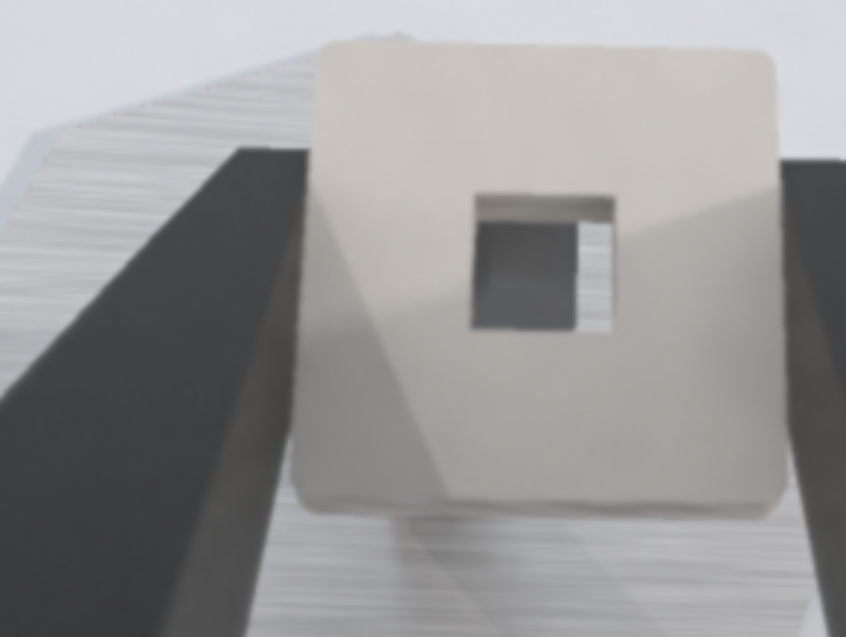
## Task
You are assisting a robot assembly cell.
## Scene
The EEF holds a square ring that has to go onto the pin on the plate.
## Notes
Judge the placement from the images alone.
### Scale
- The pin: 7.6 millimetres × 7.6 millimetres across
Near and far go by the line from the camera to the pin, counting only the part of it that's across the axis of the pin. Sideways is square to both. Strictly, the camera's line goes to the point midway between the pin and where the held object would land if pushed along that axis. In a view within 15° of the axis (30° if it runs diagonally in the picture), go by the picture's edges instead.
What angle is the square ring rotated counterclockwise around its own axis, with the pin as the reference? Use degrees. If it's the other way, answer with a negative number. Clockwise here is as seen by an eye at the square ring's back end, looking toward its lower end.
0.0

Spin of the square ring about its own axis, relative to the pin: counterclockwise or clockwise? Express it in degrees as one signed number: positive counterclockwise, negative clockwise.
0.0

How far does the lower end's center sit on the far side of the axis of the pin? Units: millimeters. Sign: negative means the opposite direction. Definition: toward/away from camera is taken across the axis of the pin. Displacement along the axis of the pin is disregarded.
-2.1

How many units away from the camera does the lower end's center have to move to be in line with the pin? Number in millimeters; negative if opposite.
2.1

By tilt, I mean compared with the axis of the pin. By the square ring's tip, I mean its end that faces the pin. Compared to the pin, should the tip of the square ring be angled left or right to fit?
Left.

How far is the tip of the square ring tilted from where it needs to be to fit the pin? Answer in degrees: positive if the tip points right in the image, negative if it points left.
+7.3°
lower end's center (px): x=542, y=287
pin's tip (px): x=523, y=257
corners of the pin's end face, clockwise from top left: x=492, y=225, x=556, y=229, x=555, y=290, x=491, y=286
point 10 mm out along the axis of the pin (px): x=546, y=206
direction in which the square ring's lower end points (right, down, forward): [-0.04, 0.42, 0.91]
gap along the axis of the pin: 2.3 mm
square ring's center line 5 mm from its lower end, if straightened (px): x=554, y=263
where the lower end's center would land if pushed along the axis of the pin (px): x=537, y=298
